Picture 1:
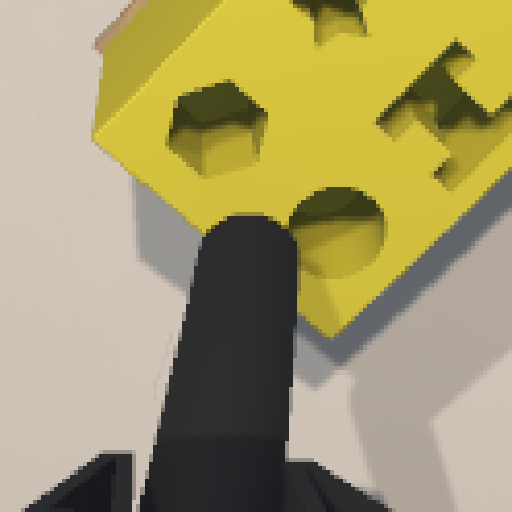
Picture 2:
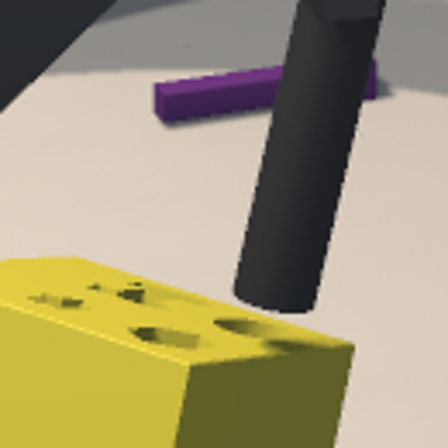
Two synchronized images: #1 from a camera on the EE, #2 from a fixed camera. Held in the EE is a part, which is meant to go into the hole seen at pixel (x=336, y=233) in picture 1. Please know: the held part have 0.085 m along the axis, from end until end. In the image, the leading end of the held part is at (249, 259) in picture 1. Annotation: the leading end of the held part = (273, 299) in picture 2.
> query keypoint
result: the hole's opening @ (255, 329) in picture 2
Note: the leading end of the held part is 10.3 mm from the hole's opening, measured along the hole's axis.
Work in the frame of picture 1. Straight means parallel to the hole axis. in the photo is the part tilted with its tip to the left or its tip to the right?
right
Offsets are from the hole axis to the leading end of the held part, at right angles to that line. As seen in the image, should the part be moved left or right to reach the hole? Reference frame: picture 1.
Right
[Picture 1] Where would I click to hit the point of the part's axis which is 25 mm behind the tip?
(238, 332)
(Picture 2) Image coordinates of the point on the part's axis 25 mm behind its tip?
(298, 188)
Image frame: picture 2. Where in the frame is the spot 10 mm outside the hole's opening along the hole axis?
(264, 285)
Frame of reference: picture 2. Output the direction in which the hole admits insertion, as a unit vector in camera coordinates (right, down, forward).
[-0.21, 0.98, 0.06]
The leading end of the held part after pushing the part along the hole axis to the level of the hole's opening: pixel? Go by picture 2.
(263, 345)
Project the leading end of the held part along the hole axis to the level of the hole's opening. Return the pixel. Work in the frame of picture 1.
(245, 233)
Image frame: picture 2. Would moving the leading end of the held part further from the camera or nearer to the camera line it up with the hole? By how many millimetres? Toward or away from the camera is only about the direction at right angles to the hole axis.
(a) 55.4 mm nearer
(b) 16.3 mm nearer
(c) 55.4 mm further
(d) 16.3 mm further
d
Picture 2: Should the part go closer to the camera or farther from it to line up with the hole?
Farther
